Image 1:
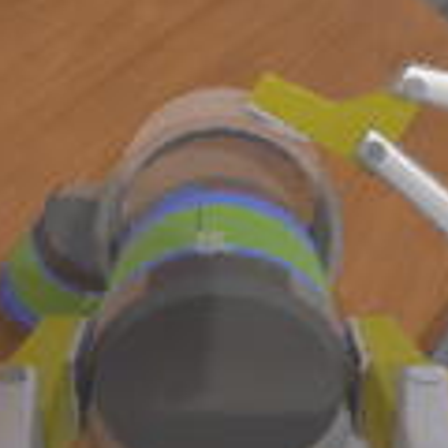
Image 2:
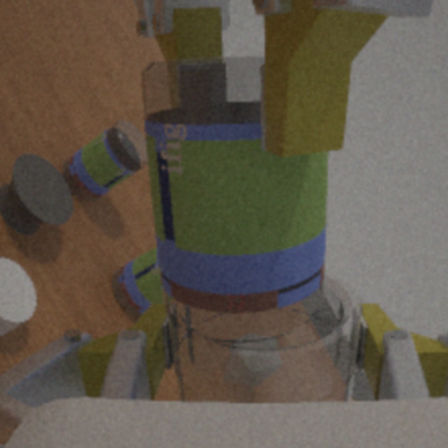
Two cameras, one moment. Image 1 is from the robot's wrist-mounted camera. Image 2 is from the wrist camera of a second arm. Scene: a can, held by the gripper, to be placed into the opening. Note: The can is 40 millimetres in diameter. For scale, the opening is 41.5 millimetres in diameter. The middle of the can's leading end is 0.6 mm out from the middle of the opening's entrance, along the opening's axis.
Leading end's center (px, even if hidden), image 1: (218, 269)
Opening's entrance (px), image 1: (219, 240)
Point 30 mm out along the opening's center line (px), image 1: (218, 290)
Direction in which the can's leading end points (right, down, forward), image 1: [-0.01, -0.33, 0.94]
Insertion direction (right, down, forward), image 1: [0.00, -0.31, 0.95]
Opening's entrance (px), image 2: (264, 299)
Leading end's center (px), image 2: (243, 302)
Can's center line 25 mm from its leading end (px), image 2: (239, 208)
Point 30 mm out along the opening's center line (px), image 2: (264, 186)
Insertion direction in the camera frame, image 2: [0.00, 0.89, 0.45]
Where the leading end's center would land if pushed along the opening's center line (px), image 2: (243, 304)
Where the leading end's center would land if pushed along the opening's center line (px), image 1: (218, 268)
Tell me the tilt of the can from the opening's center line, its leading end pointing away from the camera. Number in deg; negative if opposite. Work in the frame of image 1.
-1
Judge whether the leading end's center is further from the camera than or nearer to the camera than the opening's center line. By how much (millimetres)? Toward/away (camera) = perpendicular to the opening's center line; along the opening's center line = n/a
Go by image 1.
6.0 mm further
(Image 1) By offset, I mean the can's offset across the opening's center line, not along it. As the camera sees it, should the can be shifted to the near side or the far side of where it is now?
the near side
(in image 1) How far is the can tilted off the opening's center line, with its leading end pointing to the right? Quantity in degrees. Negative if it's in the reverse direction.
-1
